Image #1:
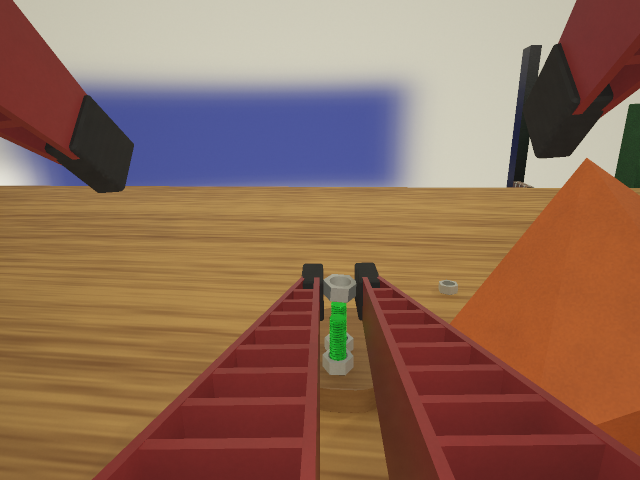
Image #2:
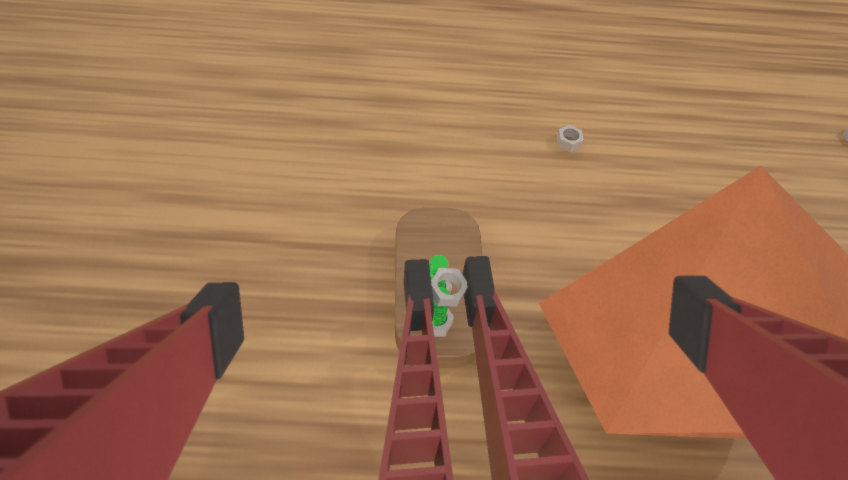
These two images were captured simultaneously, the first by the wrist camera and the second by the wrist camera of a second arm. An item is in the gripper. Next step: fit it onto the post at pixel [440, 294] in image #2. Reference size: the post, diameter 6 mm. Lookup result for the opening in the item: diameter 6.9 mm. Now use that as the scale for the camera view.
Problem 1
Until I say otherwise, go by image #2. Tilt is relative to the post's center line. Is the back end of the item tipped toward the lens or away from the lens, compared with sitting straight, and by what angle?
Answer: Toward the lens, 4°
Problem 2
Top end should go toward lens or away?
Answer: away
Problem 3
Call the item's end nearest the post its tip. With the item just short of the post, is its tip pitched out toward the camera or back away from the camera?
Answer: Back away from the camera
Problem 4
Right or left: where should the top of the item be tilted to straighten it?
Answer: left
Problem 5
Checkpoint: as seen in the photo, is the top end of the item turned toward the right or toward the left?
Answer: right
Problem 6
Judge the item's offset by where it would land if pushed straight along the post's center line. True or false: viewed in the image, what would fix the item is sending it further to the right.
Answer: False
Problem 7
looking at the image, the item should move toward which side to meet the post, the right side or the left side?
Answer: the left side
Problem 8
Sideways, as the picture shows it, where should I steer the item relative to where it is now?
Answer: Further left
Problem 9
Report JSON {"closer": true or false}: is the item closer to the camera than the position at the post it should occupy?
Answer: {"closer": true}
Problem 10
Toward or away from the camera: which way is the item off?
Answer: Toward the camera
